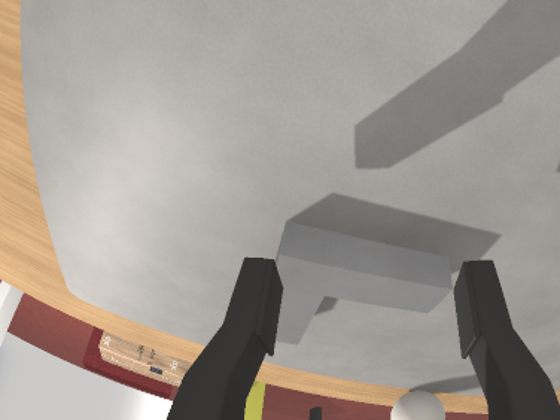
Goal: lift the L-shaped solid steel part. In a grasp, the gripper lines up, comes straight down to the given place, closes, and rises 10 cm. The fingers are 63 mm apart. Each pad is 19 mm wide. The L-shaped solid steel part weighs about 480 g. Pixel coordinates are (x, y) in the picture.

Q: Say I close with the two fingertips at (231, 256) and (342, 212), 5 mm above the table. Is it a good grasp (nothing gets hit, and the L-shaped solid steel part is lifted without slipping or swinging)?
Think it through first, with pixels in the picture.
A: Way in: clear.
The fingers overlap it by 13 mm from their tips.
They meet a corner or a slope.
That's too steep for friction to hold.
Answer: No.
